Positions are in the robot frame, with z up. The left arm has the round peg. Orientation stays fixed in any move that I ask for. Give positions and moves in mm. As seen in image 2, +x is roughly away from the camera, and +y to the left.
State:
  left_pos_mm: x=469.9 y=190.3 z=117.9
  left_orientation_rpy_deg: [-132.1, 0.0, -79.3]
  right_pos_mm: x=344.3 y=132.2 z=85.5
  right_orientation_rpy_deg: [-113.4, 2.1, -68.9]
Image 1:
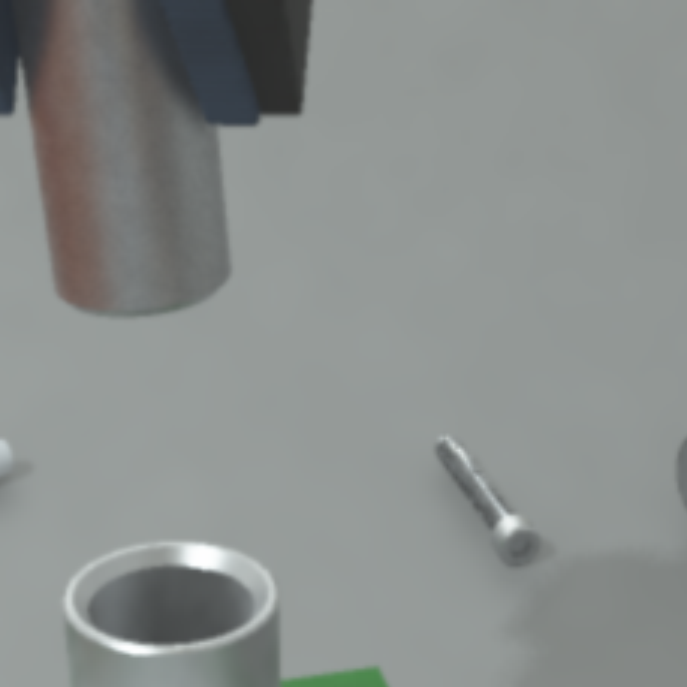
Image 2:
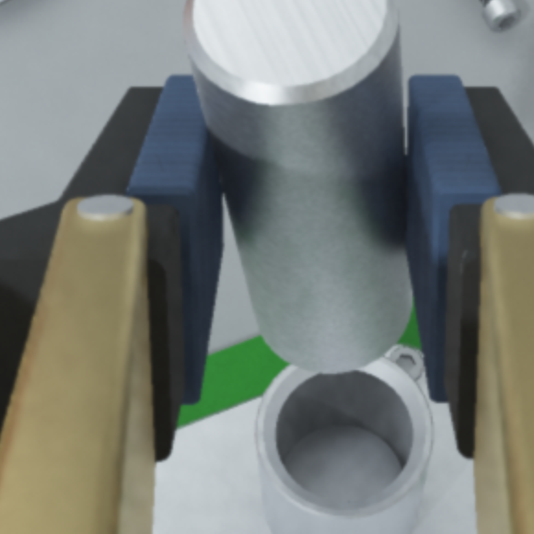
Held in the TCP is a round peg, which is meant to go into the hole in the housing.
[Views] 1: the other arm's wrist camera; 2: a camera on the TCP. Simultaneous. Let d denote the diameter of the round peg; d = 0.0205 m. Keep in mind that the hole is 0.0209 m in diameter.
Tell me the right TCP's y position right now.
132.2 mm
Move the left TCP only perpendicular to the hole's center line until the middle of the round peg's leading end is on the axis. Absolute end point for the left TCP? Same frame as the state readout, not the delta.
x=466.1 y=187.6 z=117.9
